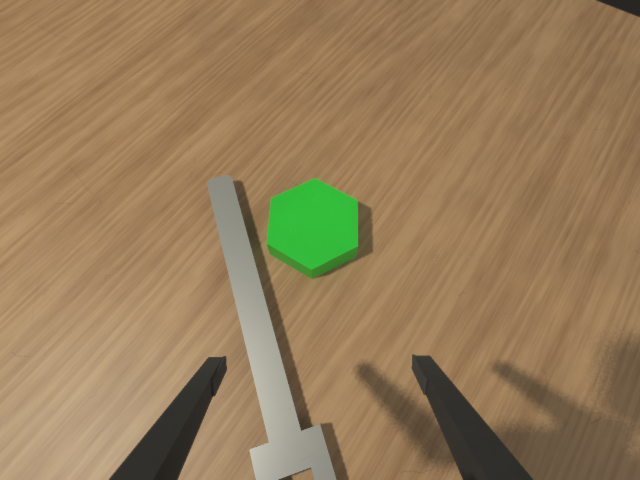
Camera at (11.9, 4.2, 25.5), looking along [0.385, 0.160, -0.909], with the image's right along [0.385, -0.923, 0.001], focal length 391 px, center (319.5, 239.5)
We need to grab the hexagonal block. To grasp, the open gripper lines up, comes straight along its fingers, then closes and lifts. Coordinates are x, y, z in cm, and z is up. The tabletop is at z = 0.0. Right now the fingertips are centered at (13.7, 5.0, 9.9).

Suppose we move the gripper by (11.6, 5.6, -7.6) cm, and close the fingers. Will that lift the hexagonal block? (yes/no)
no

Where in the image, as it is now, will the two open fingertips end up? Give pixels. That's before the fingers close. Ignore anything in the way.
(258, 185) and (360, 184)
